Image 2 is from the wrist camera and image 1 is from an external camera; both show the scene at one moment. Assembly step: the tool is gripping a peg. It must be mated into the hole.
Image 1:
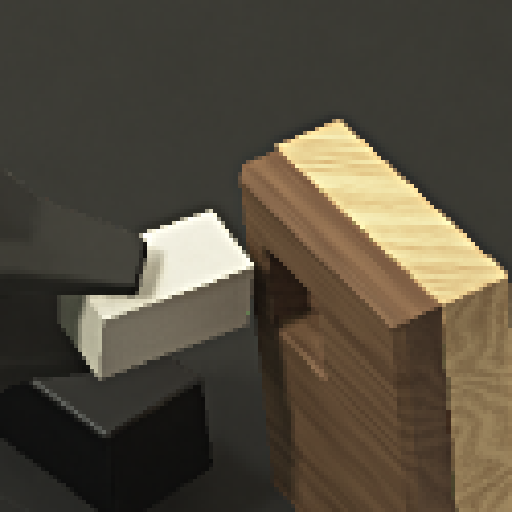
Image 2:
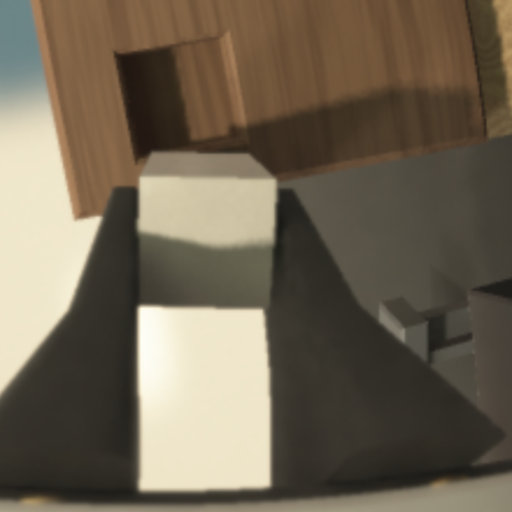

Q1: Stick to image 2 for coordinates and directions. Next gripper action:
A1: Tilt the peg's tail end 4° right, pivoting on its tip. Twist it 11° counterclockwise, as seen from its tail end. Shift the peg 3.0 mm left and 19.3 mm up in the image. Then push it straight in.
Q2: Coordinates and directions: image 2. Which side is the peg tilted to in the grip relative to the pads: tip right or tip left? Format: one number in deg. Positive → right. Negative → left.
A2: 4
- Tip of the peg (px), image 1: [229, 267]
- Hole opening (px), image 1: [293, 311]
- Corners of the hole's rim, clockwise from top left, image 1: [263, 248], [315, 298], [322, 374], [272, 323]
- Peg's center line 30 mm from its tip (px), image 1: [101, 313]
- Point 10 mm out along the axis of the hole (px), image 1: [251, 330]
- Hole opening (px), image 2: [182, 96]
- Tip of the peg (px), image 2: [199, 200]
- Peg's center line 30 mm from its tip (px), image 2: [205, 237]
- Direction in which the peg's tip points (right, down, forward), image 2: [0.06, -0.17, 0.98]
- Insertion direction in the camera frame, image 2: [-0.01, -0.15, 0.99]
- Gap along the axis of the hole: 3.7 mm
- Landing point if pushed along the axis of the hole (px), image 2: [197, 197]
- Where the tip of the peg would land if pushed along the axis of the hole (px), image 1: [244, 260]
